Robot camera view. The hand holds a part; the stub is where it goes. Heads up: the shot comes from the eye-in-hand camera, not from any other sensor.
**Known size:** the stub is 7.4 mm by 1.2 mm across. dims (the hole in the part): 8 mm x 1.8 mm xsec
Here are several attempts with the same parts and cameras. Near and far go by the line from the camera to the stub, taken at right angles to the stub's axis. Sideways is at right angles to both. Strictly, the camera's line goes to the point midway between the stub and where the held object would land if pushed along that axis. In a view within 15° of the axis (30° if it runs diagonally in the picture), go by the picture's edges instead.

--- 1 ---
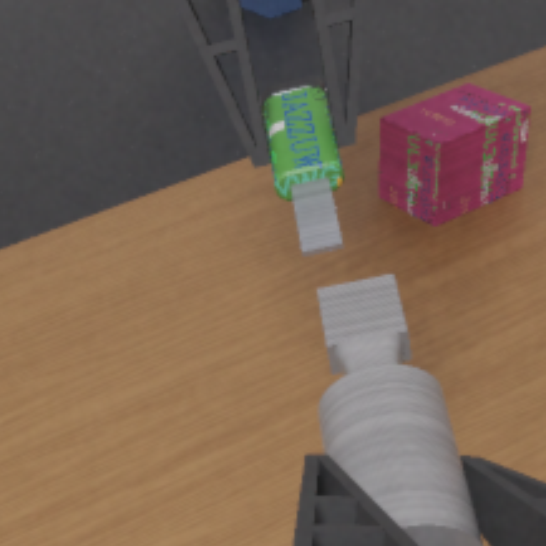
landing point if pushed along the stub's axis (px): (343, 233)
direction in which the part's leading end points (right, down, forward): [0.02, -0.74, 0.68]

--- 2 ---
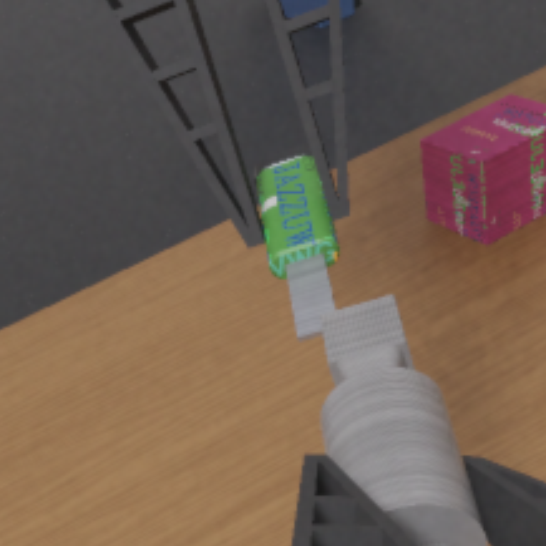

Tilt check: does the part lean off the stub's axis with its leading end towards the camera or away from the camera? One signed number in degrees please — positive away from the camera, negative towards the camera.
7
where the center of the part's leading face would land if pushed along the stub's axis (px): (360, 316)
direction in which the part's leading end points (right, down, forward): [0.05, -0.64, 0.77]

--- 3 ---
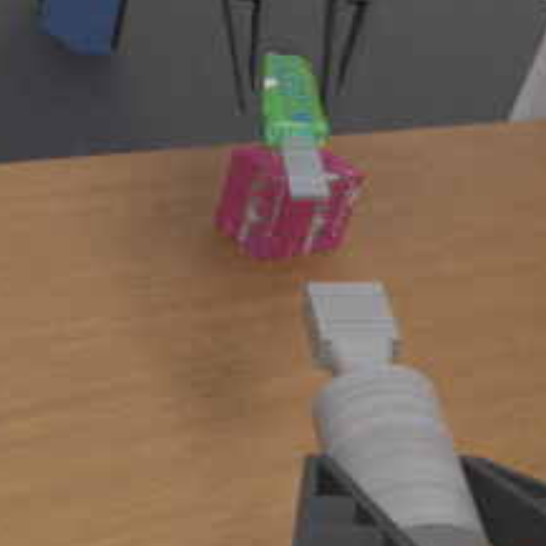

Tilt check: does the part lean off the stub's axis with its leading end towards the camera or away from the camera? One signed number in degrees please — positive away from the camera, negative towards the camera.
-1
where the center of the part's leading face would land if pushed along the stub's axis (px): (312, 182)
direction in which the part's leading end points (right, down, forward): [-0.04, -0.73, 0.69]

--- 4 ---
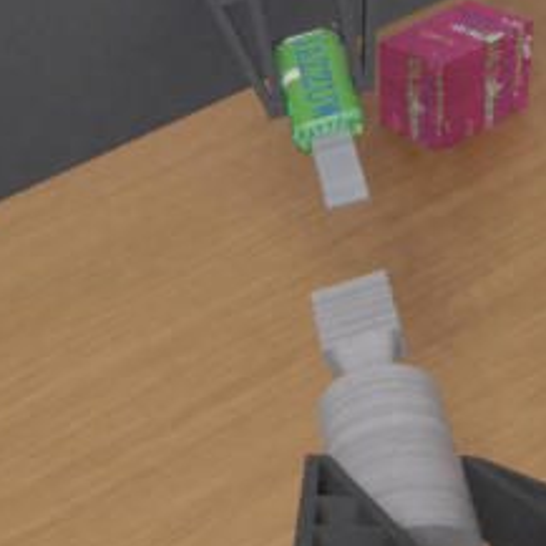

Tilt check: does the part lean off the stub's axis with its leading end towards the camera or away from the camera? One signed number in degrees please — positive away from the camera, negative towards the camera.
3
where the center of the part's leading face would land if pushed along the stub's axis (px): (334, 226)
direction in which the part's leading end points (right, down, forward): [0.00, -0.74, 0.68]

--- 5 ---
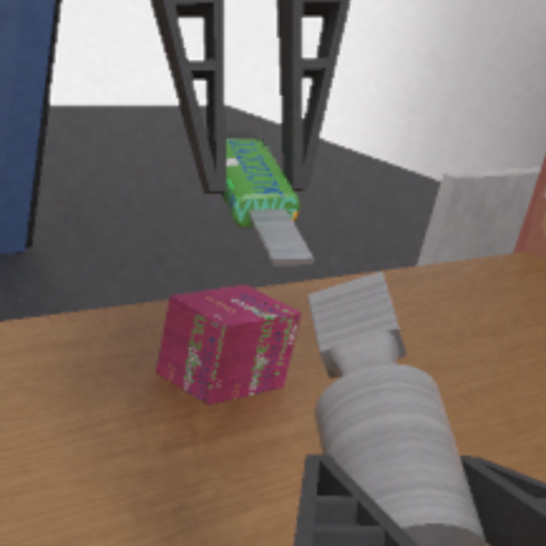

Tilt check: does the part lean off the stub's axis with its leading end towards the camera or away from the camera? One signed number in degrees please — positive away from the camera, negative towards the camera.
-6
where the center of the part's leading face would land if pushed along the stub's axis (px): (325, 257)
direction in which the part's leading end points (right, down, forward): [-0.01, -0.73, 0.68]

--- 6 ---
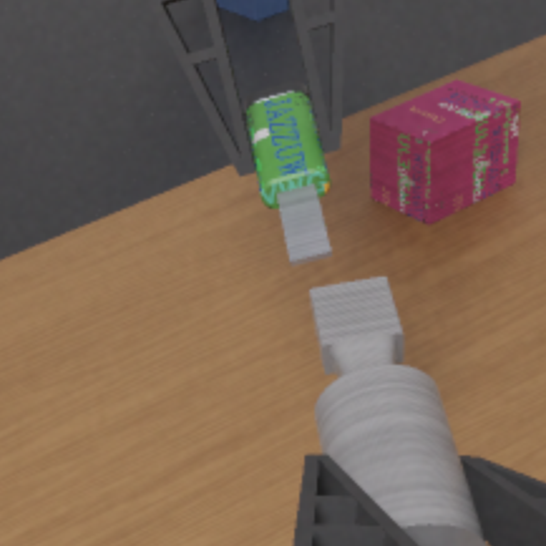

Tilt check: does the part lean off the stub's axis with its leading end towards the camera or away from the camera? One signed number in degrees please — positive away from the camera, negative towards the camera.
0
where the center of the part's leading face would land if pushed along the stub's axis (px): (337, 250)
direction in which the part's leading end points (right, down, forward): [-0.01, -0.73, 0.68]

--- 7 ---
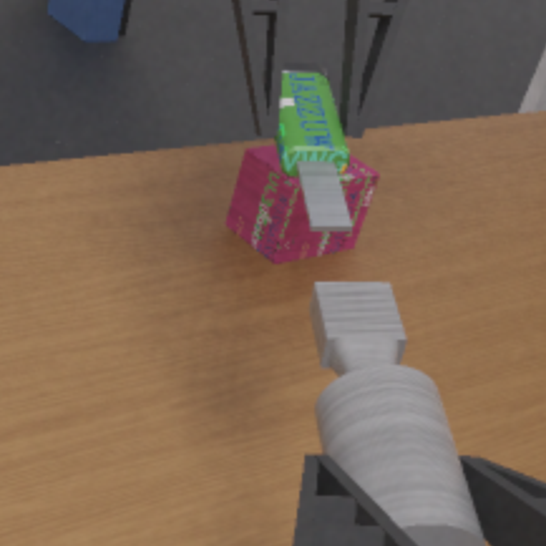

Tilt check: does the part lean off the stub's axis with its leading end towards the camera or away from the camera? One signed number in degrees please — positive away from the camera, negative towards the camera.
0
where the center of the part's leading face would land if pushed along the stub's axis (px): (331, 229)
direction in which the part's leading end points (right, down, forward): [-0.01, -0.73, 0.68]

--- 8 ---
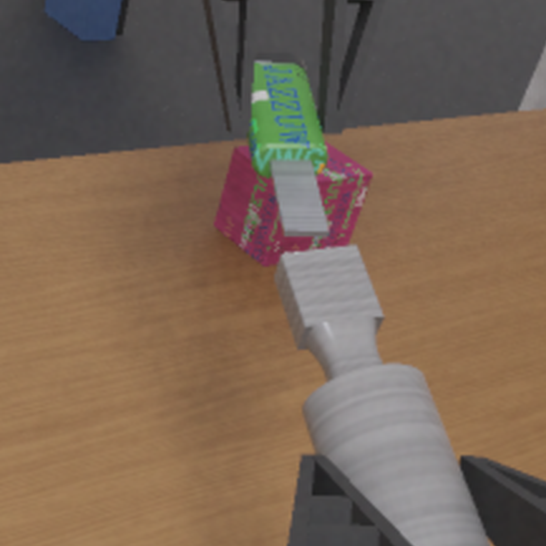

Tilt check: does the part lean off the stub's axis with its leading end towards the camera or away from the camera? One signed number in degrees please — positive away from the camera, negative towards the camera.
-16
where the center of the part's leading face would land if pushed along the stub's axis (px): (309, 239)
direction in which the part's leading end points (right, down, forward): [-0.19, -0.86, 0.48]
